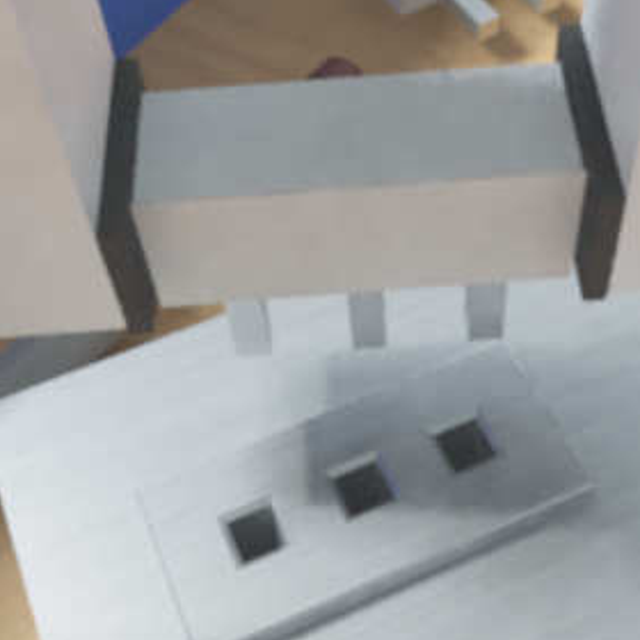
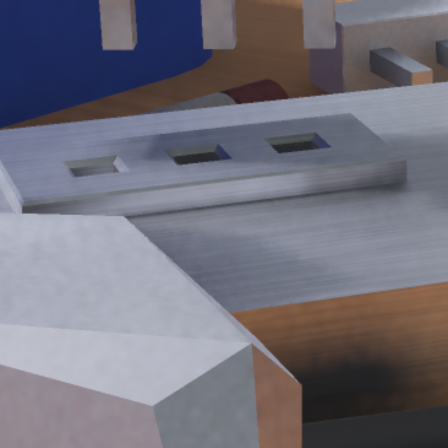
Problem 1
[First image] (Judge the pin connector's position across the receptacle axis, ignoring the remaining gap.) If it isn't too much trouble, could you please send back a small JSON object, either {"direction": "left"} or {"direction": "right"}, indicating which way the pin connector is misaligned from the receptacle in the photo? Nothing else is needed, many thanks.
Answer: {"direction": "right"}
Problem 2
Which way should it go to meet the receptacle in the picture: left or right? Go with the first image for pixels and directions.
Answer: Left
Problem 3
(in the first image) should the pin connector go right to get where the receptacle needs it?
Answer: no
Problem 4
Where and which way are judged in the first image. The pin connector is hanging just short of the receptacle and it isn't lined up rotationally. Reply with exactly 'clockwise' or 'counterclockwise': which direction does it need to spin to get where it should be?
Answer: counterclockwise
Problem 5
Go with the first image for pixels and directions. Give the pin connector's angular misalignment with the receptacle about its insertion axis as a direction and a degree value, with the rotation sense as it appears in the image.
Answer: clockwise 21 deg
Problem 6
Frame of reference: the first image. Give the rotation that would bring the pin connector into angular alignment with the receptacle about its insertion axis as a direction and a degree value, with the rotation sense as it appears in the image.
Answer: anticlockwise 21 deg
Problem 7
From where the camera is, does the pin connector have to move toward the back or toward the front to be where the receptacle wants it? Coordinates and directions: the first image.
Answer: front
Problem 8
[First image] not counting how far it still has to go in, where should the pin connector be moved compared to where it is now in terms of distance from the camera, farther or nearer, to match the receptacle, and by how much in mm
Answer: nearer, 12 mm
